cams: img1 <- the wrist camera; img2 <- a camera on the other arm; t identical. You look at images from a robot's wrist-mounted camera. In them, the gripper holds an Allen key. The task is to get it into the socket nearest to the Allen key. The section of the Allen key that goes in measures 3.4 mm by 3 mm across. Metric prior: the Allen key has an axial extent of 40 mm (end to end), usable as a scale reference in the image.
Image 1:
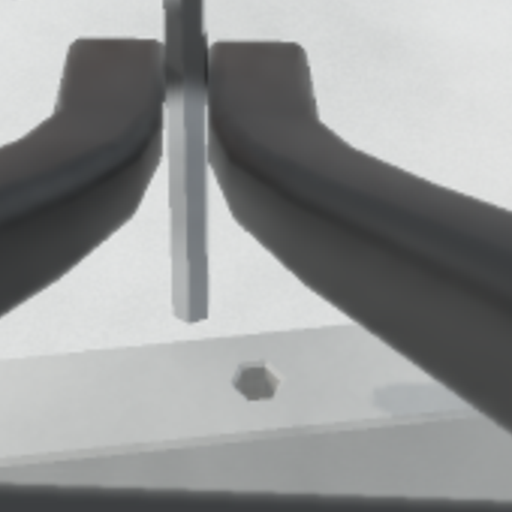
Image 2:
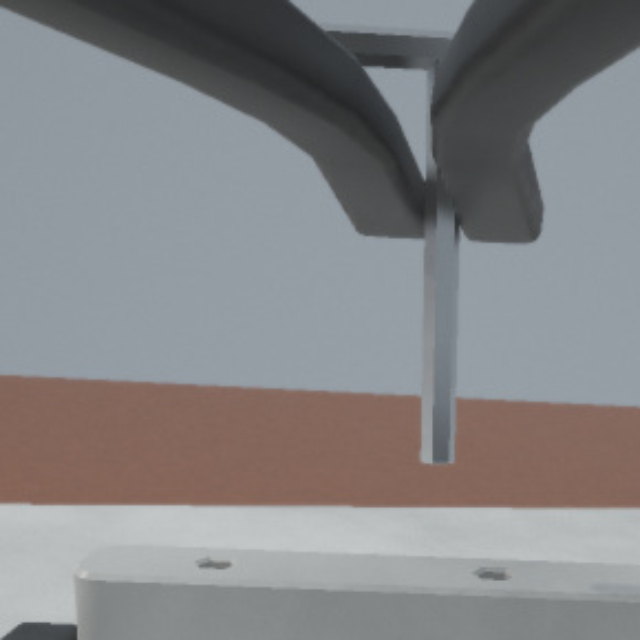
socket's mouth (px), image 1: [257, 380]
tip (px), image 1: [191, 311]
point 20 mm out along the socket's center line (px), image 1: [265, 230]
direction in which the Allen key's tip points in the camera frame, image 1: [0.05, 0.81, 0.59]
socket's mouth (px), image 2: [494, 573]
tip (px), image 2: [437, 462]
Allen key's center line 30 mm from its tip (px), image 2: [443, 141]
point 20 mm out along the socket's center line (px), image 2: [502, 377]
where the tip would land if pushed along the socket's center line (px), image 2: [435, 573]
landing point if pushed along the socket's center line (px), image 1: [190, 394]

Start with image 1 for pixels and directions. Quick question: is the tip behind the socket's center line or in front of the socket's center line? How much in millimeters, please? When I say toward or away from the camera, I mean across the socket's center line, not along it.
in front, 2 mm

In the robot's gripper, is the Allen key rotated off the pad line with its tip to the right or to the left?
right

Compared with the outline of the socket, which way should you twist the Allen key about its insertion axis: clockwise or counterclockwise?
Twist it clockwise.

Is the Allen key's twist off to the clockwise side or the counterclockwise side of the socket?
counterclockwise

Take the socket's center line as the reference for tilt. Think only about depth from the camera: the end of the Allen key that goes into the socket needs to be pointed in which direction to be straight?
Away from the camera

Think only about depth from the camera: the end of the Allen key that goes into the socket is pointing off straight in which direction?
Toward the camera

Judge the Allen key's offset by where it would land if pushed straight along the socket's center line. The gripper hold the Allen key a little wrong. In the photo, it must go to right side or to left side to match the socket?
Right side

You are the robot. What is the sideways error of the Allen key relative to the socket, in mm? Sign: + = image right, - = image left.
-6 mm

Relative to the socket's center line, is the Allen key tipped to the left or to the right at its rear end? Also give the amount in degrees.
left, 2°

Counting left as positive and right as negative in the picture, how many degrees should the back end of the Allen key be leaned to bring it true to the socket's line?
-2°

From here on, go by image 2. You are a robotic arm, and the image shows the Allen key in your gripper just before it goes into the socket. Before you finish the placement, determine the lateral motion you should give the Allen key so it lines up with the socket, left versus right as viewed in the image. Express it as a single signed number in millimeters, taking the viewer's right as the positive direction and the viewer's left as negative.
+6 mm

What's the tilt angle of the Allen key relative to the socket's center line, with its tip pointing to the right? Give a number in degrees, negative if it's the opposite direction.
0
